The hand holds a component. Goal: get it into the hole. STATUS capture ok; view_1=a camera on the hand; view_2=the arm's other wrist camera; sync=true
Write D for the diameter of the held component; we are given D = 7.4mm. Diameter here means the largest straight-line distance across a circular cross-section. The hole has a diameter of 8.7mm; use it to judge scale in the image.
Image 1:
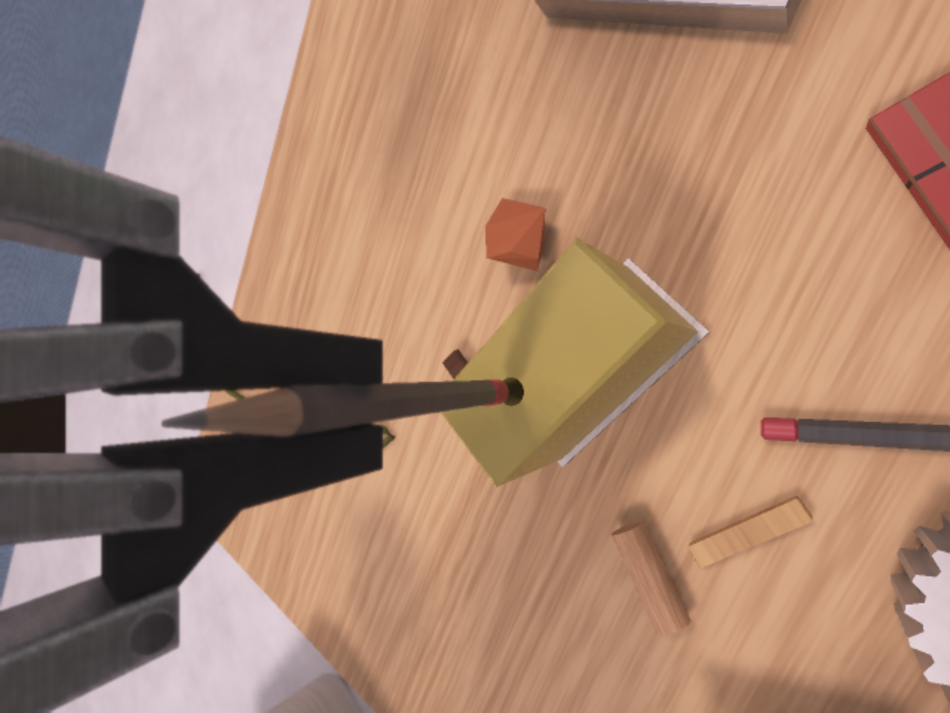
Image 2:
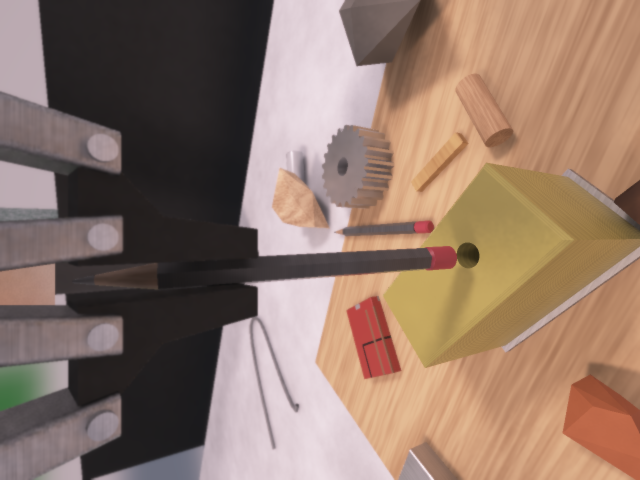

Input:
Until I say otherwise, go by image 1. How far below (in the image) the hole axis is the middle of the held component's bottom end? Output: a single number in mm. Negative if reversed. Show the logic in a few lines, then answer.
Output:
Leading end at (497, 391), hole at (510, 391)
Gap along the axis ≈ 8.3 mm
Pushed straight in, it lands at (510, 390)
Its miss has a component of 1.1 px toward the top of the picture
Scale that way ≈ 3.31 px/mm
Offset = 1.1 / 3.31 = 0.3 mm
So: -0.3

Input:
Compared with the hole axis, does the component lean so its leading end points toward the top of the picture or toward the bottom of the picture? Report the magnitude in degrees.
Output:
0°

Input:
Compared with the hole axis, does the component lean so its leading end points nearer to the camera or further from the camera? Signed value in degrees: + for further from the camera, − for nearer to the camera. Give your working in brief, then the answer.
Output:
Leading end at (497, 391)
50 mm back along its center line: (413, 399)
If it were straight, that would be at (378, 404)
The difference has a component of 33.4 px nearer to the camera
At about 3.79 px/mm, that's 33.4 / 3.79 = 8.8 mm
Its rear end leans asin(8.8 / 50) = 10° that way, so its leading end points further from the camera
So: 10

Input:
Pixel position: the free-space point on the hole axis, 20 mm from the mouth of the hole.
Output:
(476, 395)

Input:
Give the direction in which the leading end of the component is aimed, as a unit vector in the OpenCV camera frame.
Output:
[0.37, 0.03, 0.93]

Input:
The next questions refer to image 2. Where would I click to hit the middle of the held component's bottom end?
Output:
(451, 257)

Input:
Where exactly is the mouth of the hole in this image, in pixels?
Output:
(467, 255)

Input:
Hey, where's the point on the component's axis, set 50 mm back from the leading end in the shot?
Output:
(303, 266)

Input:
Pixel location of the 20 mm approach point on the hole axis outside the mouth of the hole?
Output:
(425, 257)

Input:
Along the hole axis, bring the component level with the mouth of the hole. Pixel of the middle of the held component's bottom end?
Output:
(467, 256)
